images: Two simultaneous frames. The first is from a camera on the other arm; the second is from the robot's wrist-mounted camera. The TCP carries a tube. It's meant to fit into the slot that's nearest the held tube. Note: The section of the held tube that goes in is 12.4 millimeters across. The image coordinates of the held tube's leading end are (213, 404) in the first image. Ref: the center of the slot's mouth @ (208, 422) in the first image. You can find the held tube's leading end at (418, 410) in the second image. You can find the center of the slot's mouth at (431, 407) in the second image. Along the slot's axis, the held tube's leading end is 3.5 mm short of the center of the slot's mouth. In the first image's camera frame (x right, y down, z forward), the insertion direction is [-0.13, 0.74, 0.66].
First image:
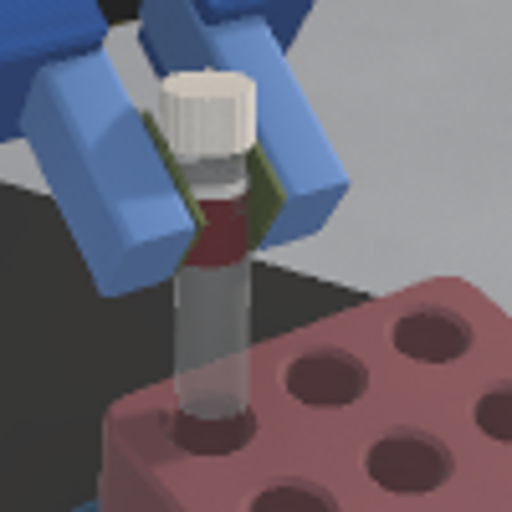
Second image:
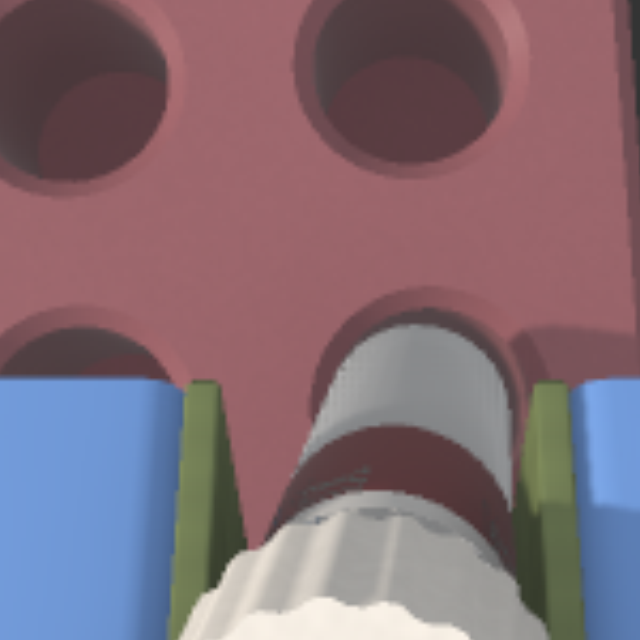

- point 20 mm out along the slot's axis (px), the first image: (216, 336)
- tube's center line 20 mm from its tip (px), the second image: (402, 494)
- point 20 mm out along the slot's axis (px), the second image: (442, 389)
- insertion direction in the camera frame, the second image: [0.00, 0.12, 0.99]
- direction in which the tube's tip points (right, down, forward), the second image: [0.07, -0.17, 0.98]
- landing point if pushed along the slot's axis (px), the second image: (416, 413)
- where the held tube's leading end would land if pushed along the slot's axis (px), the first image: (212, 419)
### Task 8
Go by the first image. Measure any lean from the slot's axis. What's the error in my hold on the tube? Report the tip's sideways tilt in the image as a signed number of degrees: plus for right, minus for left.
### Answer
6°
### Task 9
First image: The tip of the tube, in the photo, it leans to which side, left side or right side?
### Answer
right
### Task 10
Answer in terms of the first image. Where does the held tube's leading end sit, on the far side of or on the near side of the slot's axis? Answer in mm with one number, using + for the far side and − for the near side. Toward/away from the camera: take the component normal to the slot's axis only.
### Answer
1
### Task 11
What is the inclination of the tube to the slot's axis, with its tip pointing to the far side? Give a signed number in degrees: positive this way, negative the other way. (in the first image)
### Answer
-16
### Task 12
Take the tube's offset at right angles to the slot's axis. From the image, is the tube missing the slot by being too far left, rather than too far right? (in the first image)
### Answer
No
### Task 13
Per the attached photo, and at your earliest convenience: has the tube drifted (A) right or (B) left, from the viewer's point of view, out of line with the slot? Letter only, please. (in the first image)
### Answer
A
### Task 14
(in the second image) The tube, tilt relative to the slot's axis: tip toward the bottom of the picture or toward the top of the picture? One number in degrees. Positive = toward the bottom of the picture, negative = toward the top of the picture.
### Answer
-16
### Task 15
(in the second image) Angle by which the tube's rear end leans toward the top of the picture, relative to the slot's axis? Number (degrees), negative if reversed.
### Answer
-16
